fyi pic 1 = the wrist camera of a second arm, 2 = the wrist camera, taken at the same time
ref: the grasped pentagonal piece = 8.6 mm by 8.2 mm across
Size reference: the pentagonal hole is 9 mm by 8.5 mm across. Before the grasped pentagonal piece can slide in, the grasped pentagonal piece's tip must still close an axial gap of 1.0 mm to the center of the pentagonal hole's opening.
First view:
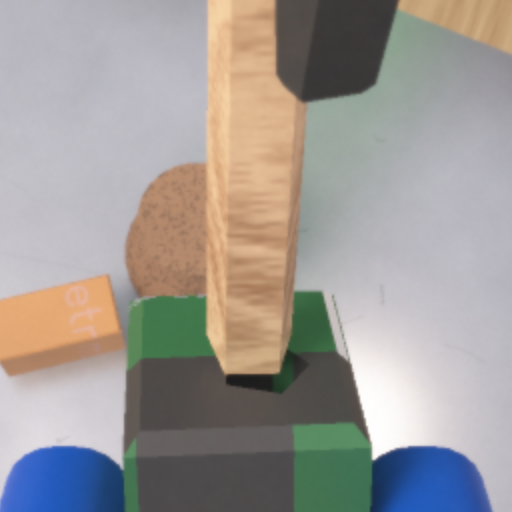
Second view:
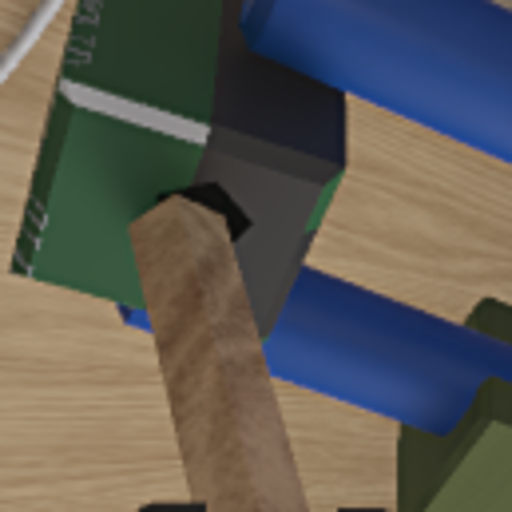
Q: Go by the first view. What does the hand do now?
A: Swing the grasped pentagonal piece's rear end 14.3° further from the camera, pivoting on its leading end. Twist it 17.2° clockwise, as seen from its rear end. Move the grasped pentagonal piece 1.3 mm to the right and 1.8 mm nearer to the camera. Then slide it straight in.

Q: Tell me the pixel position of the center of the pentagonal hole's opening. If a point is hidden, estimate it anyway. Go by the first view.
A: (262, 366)

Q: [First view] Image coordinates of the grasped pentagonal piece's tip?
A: (249, 346)

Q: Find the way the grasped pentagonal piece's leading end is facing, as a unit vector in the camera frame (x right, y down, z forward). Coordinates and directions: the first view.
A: [0.00, 0.81, 0.59]

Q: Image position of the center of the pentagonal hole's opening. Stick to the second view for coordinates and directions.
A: (201, 220)

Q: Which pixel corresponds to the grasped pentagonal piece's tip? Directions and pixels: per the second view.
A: (176, 231)

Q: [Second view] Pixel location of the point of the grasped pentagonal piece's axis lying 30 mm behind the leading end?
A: (243, 488)

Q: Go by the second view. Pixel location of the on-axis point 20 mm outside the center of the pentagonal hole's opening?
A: (186, 373)

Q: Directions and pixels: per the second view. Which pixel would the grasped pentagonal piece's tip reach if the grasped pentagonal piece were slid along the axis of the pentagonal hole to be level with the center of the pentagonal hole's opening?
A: (177, 224)

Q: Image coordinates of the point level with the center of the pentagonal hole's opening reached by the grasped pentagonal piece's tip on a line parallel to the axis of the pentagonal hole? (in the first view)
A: (249, 354)
